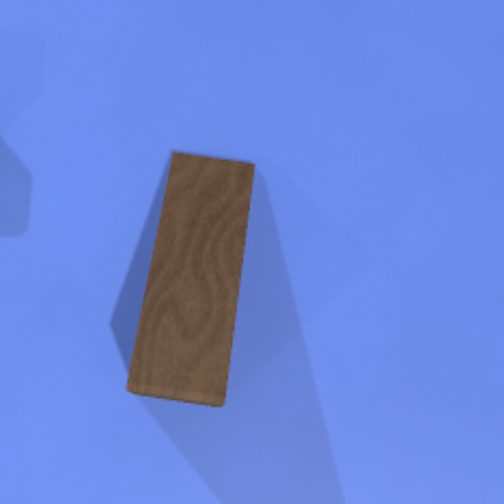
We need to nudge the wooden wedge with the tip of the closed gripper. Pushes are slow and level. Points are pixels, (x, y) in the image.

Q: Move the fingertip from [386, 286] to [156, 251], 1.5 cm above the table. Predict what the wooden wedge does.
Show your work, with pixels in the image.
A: In the image, it goes mostly left.
The center of mass is at [190, 307].
The push's line passes above the center of mass.
Pushing left, above the center of mass, turns it counterclockwise.
Answer: It slides, and turns counterclockwise by about 45° (seen from above).
